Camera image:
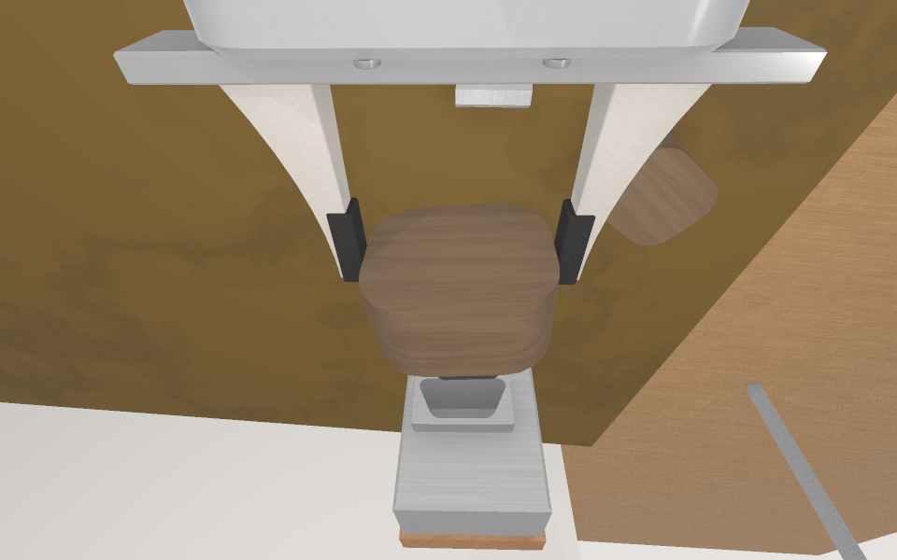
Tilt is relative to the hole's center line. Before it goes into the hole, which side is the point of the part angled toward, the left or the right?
It's angled toward the right.

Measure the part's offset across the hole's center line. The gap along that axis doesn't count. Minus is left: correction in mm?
-2.7 mm
